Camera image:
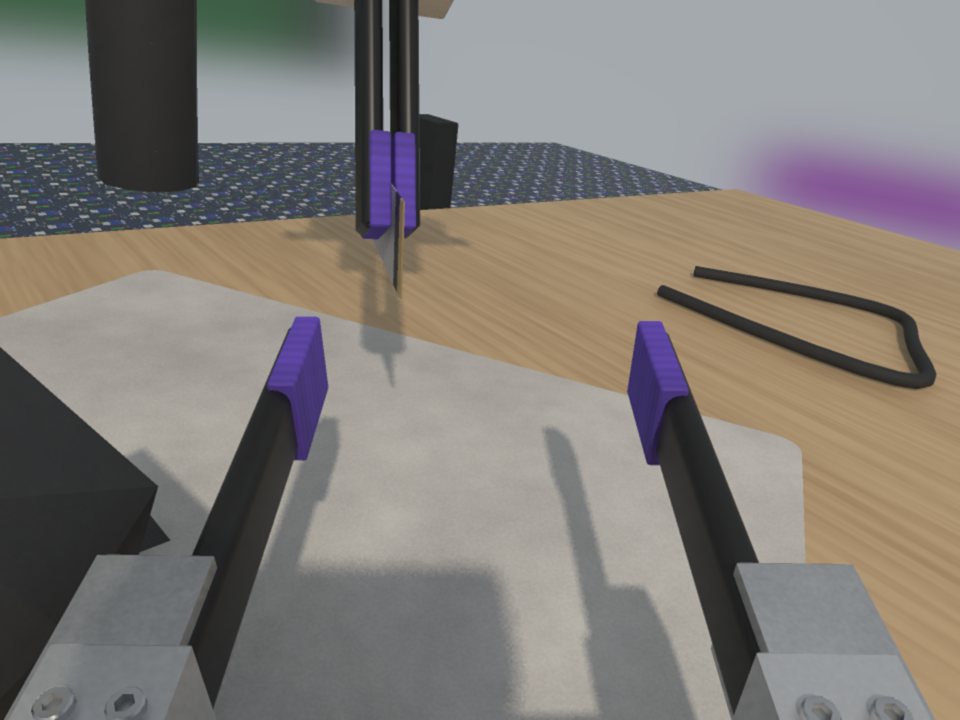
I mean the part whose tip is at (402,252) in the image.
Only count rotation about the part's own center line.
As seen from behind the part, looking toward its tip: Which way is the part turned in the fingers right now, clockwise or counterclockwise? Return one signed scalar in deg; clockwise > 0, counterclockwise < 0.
3
